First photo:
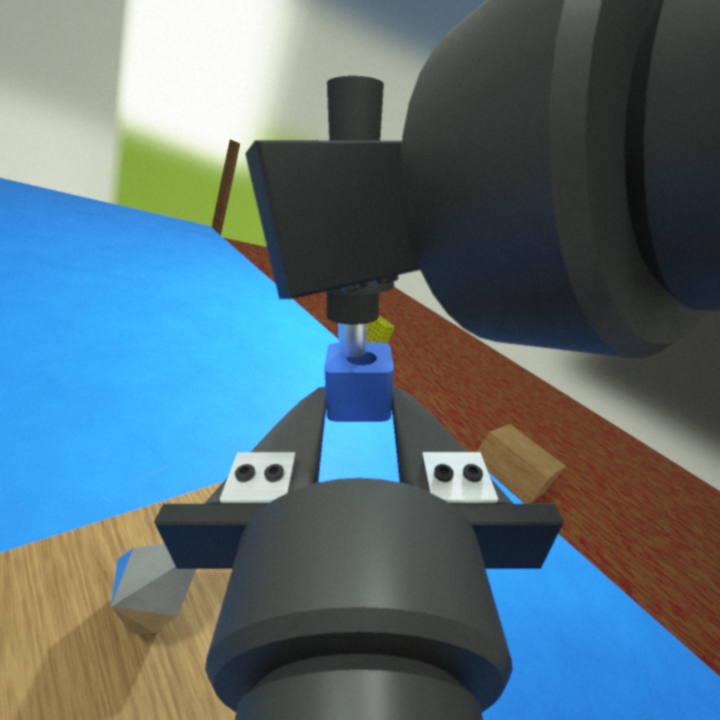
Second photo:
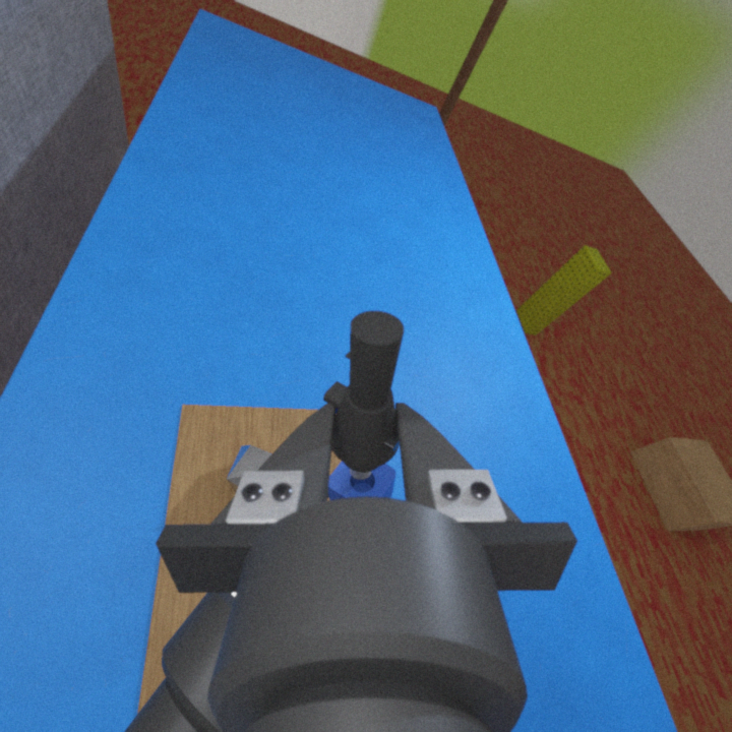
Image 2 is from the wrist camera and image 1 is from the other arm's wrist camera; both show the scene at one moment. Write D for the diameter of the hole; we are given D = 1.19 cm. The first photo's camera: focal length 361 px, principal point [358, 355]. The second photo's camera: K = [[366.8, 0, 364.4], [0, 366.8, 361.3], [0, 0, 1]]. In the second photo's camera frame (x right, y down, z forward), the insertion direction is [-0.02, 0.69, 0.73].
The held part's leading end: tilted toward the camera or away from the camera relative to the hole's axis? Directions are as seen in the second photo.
Toward

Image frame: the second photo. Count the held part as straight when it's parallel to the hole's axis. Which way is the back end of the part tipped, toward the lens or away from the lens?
Away from the lens

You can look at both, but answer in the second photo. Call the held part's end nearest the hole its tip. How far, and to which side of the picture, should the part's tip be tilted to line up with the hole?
3° to the right

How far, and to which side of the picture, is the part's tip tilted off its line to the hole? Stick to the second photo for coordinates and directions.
3° to the left

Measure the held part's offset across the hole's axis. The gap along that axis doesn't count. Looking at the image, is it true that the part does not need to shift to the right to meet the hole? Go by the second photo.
No

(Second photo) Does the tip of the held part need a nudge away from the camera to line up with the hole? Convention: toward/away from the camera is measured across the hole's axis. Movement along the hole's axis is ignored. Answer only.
No

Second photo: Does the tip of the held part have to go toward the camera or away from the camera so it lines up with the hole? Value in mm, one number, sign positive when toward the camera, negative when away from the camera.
5.3
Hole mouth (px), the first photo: [361, 357]
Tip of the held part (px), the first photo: [352, 352]
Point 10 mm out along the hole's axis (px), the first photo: [361, 334]
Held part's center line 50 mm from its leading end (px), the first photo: [353, 217]
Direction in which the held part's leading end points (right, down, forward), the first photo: [-0.02, 0.91, 0.42]
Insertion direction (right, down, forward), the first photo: [0.00, 0.88, 0.47]
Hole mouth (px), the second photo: [362, 480]
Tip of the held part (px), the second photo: [360, 469]
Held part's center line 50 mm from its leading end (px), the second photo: [368, 402]
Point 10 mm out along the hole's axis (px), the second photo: [362, 470]
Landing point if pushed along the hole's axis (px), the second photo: [360, 469]
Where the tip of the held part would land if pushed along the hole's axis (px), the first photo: [352, 353]

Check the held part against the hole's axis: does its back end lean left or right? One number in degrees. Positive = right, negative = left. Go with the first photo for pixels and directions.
1

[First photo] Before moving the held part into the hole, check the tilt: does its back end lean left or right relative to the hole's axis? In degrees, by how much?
Right, 1°
